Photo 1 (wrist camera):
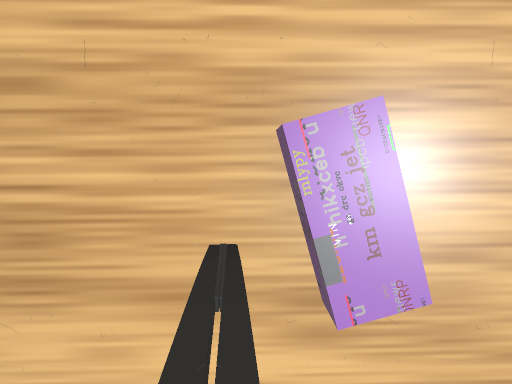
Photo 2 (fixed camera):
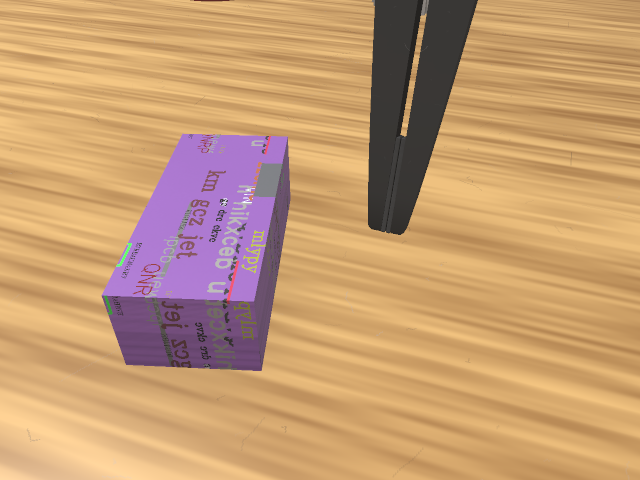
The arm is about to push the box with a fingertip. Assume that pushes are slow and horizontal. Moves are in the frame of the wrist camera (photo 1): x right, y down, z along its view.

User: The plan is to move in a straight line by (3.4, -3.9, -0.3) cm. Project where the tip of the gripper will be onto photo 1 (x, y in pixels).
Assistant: (308, 151)

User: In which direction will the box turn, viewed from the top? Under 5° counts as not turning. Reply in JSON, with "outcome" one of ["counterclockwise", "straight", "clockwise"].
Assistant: {"outcome": "clockwise"}

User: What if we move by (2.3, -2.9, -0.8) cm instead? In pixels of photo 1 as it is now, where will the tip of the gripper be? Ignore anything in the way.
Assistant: (283, 177)

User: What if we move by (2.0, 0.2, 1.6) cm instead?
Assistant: (271, 247)

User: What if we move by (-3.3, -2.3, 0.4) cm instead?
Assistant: (145, 192)
